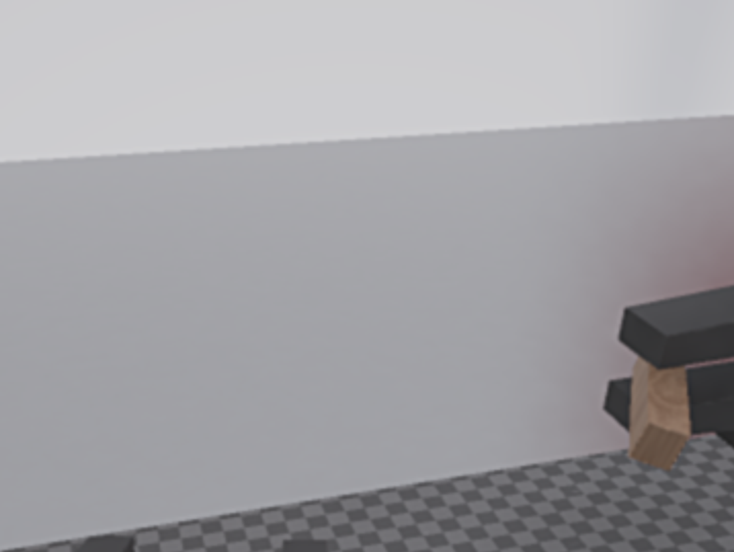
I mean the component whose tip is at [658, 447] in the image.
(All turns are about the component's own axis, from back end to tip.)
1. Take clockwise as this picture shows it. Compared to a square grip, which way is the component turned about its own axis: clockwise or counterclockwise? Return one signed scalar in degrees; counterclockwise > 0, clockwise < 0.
-13
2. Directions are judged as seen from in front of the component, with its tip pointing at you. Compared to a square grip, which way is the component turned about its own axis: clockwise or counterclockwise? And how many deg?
clockwise, 13 deg
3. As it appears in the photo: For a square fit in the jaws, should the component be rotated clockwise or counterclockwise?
counterclockwise
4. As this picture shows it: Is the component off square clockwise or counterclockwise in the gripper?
clockwise
